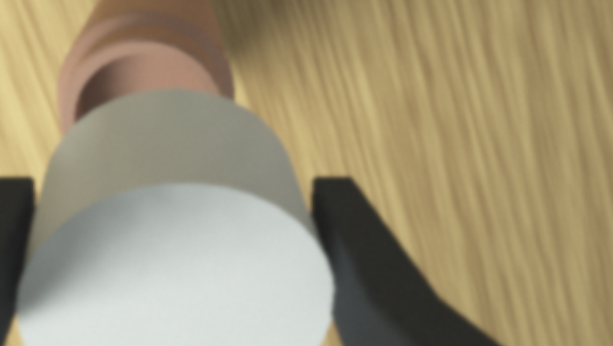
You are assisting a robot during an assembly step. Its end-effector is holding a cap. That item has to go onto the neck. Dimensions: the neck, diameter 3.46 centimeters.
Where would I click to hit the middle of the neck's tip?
[143, 120]
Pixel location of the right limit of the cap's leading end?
[293, 201]
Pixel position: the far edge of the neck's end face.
[138, 193]
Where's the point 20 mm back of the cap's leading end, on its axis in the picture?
[175, 297]
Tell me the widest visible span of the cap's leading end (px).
253 px
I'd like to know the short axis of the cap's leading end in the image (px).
205 px
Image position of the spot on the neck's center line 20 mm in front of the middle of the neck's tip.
[138, 162]
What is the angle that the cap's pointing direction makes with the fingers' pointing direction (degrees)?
10.7 degrees
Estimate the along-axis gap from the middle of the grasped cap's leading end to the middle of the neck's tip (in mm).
33.0 mm
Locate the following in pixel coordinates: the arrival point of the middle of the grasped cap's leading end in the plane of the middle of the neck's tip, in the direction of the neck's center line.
[170, 120]
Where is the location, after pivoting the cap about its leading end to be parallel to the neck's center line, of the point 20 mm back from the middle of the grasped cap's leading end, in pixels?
[168, 274]
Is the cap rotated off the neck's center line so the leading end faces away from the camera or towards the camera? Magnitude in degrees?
towards, 10.2 degrees
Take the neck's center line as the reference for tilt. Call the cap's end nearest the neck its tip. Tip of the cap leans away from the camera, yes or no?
No
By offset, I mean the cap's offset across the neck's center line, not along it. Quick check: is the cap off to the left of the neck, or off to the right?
It's off to the right.
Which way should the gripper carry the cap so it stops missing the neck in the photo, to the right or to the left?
It should carry it to the left.
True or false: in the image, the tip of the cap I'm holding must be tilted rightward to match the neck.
True
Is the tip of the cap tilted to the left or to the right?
The tip is tilted to the left.
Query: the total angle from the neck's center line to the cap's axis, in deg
10.7 degrees
